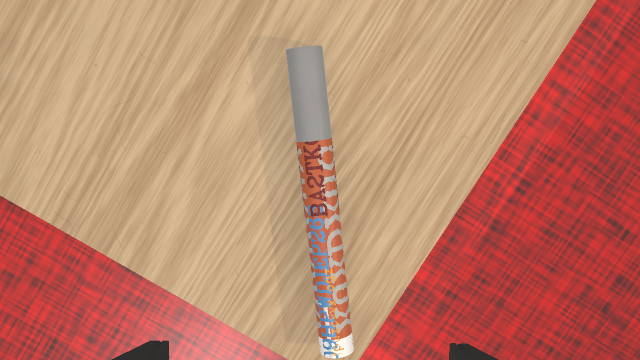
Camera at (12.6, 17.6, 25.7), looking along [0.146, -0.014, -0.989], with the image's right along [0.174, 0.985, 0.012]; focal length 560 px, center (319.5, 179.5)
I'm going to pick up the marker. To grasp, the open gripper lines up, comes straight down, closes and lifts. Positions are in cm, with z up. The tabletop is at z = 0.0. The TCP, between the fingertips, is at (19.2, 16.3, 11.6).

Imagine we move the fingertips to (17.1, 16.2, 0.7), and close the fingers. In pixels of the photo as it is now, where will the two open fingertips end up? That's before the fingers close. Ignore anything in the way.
(217, 200) and (382, 203)

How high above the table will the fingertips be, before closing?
0.7 cm

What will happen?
It's held firmly, and lifts cleanly.
